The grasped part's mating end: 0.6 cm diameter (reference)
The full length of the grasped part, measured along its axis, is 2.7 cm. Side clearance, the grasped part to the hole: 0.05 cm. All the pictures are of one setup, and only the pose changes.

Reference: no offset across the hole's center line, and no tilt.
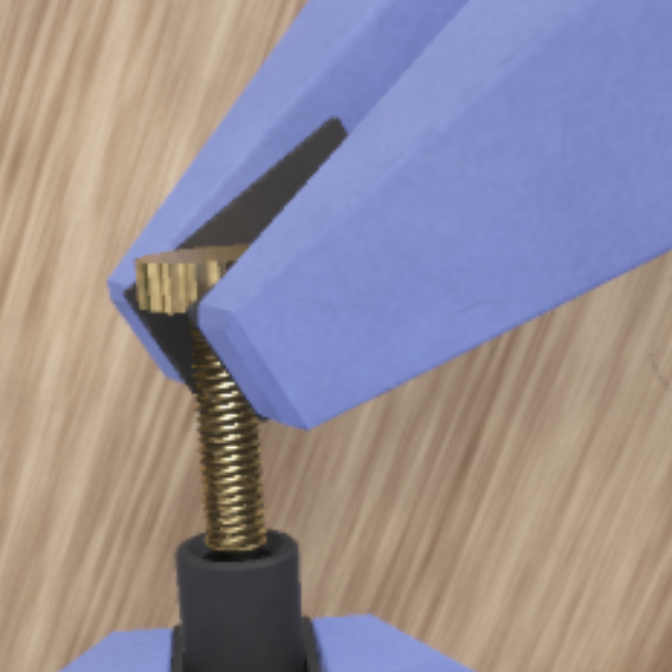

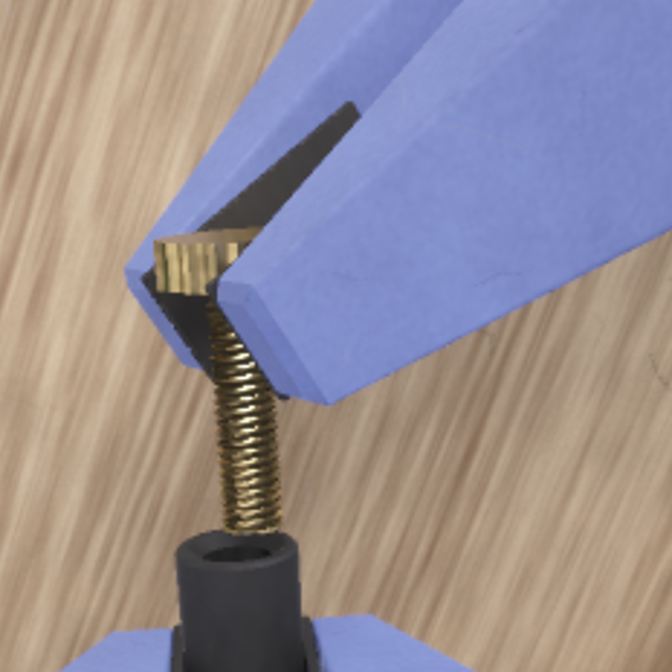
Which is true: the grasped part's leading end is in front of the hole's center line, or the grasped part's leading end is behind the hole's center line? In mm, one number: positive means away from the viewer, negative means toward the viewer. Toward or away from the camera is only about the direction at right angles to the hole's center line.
0.5
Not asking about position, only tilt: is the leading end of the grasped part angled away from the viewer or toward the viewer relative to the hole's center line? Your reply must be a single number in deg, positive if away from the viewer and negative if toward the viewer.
0
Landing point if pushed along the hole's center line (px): (253, 542)
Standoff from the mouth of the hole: 1.6 mm

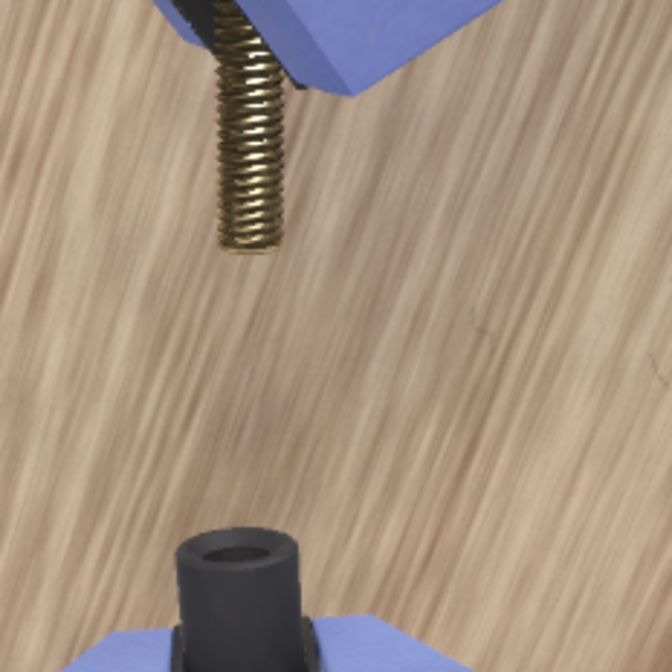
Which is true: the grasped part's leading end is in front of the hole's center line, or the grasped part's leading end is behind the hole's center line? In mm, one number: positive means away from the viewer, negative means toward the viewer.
1.3
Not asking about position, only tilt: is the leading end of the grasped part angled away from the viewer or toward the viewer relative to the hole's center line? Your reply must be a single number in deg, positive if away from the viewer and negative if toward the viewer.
10
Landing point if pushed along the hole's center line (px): (267, 539)
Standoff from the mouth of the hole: 27.1 mm

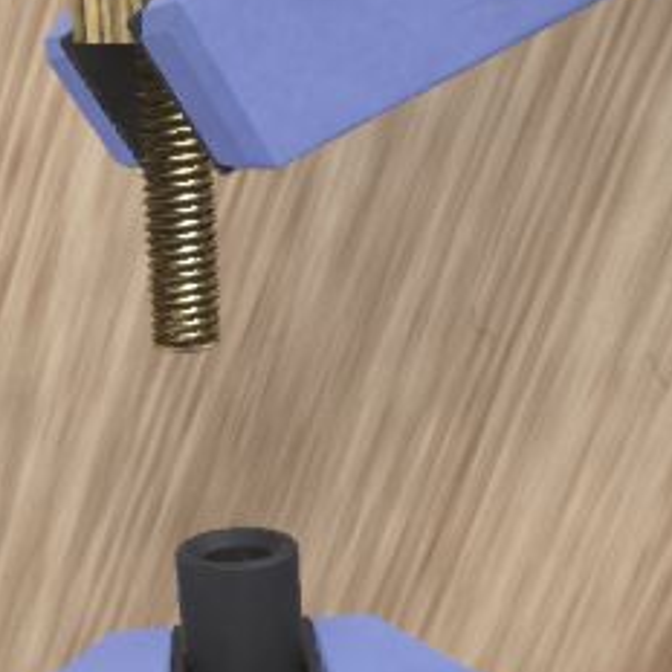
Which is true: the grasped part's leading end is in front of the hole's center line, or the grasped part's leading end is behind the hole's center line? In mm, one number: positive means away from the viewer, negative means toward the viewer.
-8.7
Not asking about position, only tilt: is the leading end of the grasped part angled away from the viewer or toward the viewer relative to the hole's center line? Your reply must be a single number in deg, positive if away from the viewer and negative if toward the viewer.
5
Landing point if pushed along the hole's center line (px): (205, 579)
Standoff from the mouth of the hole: 20.7 mm

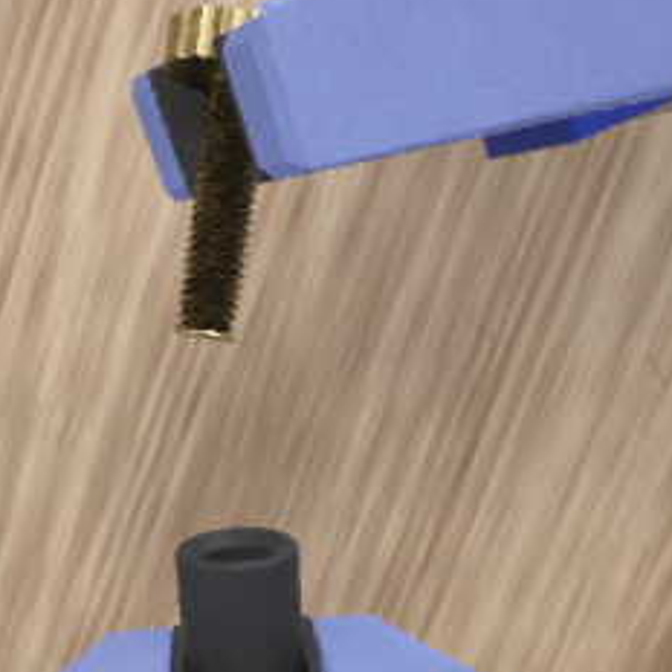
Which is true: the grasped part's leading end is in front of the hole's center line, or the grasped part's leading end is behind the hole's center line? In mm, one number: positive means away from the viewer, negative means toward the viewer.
4.5
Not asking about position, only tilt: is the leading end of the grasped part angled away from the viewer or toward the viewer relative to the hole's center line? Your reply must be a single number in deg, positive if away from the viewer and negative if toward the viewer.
-13
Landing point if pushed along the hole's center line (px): (218, 532)
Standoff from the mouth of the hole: 19.0 mm

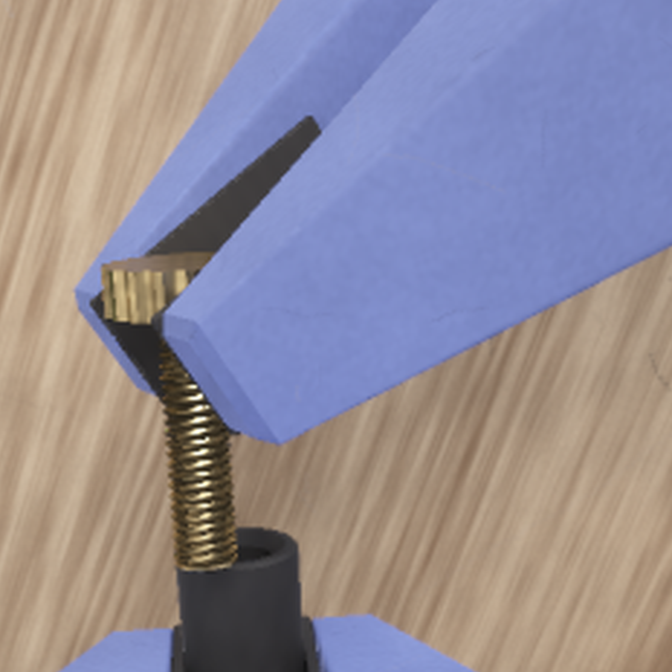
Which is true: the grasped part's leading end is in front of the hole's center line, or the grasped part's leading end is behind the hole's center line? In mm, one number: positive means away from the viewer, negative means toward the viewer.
-4.7
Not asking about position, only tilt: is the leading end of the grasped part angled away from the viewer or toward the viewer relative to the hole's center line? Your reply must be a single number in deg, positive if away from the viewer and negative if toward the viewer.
0
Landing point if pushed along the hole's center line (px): (206, 564)
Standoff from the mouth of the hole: 0.2 mm

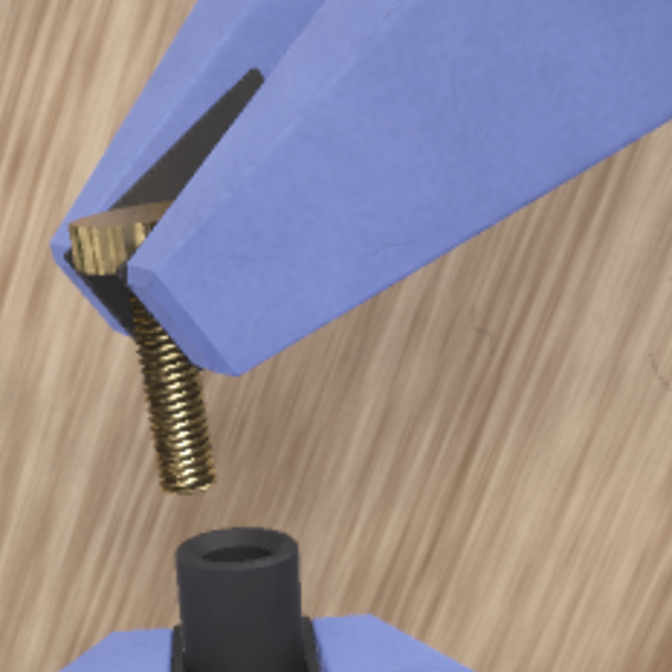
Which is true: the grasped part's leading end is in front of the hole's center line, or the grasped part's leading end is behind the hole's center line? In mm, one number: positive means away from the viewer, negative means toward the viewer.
9.3
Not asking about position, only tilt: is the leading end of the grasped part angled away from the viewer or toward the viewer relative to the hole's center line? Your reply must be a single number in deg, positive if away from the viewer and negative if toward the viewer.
3
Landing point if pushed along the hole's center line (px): (191, 519)
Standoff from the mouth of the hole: 3.6 mm

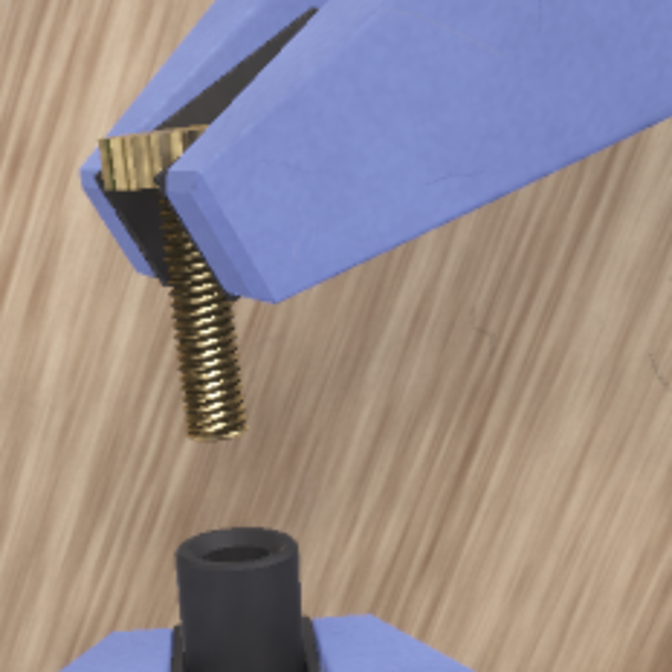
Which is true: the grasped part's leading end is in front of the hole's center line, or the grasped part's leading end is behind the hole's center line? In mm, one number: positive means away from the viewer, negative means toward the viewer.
2.5
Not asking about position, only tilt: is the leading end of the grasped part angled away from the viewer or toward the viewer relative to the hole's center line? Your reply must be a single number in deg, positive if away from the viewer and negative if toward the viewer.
1
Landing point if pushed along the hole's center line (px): (224, 537)
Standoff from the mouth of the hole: 10.4 mm
